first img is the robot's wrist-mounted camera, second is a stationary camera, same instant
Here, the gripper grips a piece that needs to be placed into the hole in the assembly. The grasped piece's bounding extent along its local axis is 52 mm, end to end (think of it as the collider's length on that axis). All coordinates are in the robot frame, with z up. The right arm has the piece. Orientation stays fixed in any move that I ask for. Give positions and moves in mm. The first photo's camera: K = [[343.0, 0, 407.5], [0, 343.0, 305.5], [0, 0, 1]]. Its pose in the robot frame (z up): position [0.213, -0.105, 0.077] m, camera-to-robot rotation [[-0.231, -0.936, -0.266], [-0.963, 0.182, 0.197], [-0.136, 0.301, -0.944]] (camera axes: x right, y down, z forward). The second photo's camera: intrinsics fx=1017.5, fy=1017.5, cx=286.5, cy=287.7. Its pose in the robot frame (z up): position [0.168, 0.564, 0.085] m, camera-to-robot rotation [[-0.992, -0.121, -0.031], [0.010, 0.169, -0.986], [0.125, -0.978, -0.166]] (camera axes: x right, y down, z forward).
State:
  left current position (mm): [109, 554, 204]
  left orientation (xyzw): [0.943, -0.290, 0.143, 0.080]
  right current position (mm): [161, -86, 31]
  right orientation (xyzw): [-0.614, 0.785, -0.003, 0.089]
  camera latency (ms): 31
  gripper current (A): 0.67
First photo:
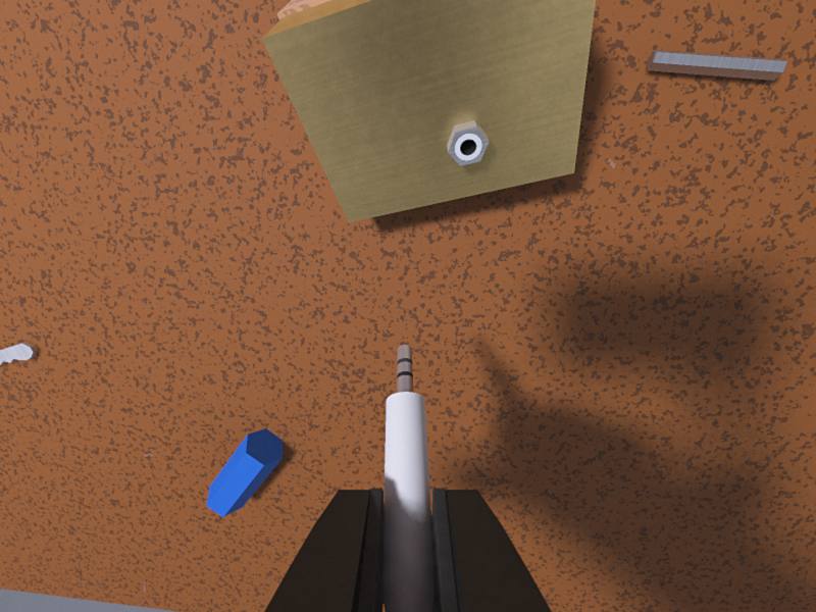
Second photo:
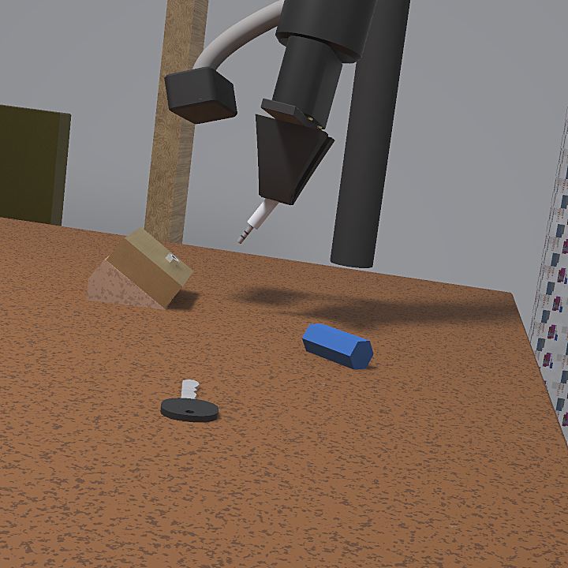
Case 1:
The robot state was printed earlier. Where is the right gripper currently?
[161, -86, 31]
